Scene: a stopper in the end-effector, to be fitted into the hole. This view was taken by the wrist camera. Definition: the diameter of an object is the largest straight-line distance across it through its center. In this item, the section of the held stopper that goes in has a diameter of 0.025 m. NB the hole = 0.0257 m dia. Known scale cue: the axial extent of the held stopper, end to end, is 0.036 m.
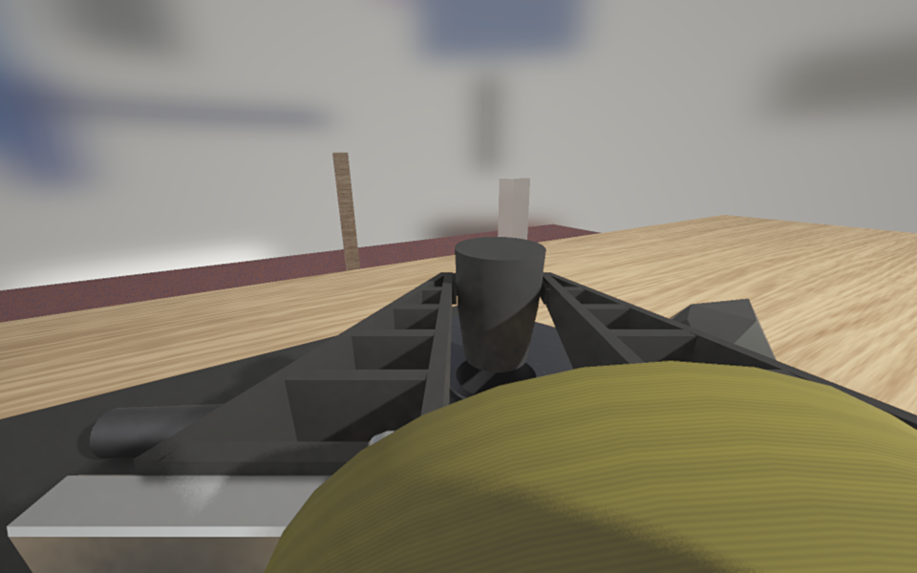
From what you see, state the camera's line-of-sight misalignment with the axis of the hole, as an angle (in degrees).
57°
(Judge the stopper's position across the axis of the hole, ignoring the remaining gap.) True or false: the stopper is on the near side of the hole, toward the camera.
False
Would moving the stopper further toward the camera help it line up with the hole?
Yes
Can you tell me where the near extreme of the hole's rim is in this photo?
(495, 398)
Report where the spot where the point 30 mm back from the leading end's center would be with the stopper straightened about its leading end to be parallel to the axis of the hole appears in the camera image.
(497, 266)
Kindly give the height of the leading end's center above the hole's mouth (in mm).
4.8 mm
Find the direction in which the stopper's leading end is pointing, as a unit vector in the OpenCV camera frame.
[0.00, 0.93, 0.36]
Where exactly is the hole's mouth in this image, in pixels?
(495, 374)
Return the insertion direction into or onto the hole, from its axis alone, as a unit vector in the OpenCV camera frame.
[0.01, 0.95, 0.32]
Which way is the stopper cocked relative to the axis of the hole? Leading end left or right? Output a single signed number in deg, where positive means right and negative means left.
-1
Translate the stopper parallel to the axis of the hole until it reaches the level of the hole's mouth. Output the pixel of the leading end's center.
(494, 366)
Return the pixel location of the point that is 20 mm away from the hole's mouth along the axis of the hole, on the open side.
(497, 316)
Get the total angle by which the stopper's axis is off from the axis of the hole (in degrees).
2°
